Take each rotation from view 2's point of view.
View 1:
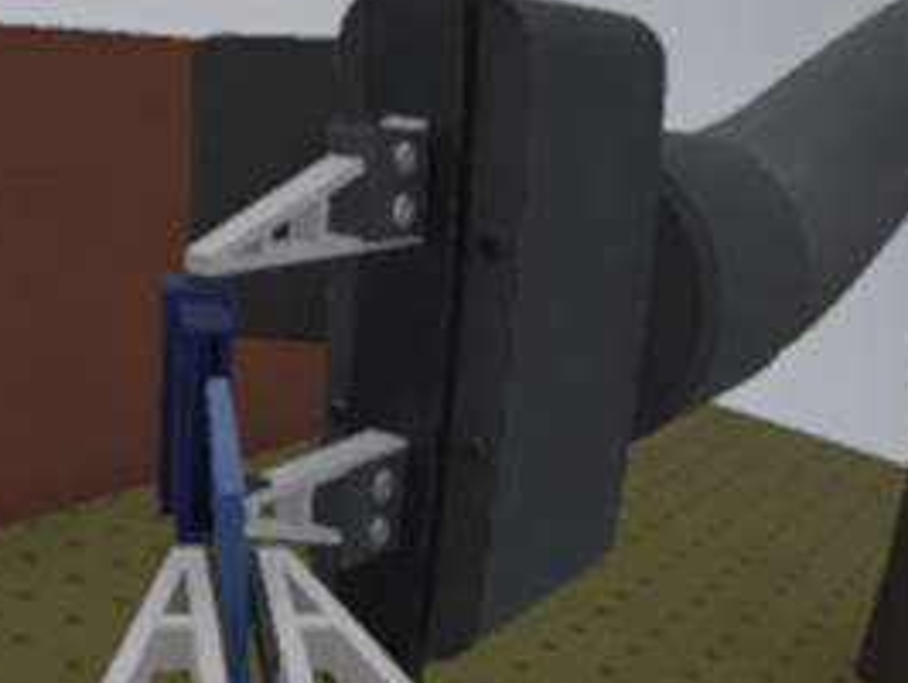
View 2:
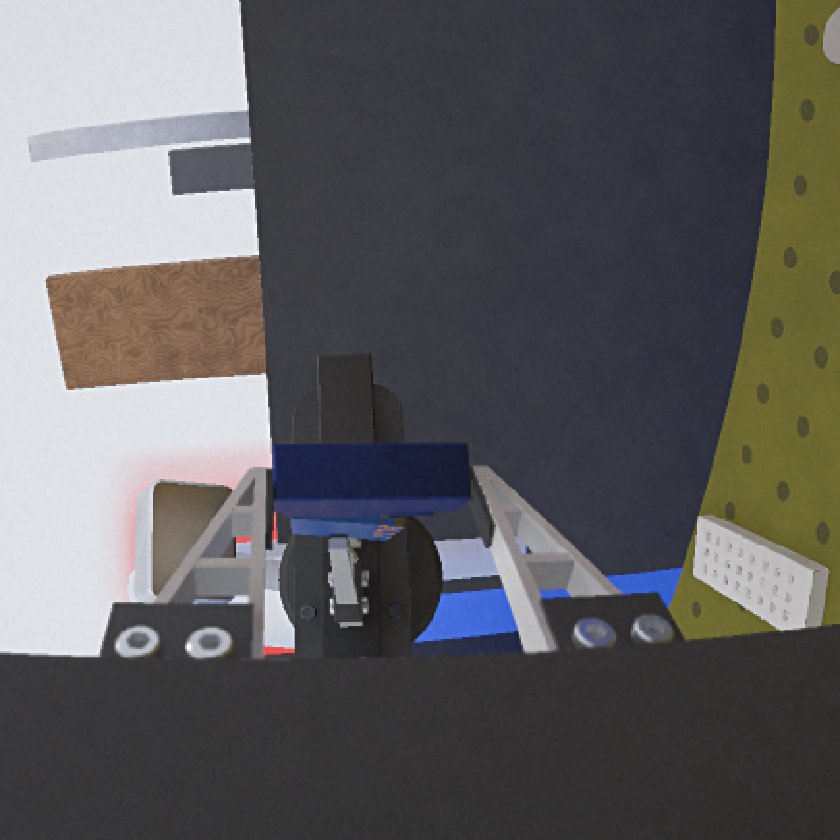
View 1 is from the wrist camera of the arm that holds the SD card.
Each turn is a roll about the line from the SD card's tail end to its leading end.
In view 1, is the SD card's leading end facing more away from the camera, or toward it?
away
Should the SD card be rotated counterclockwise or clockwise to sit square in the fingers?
counterclockwise
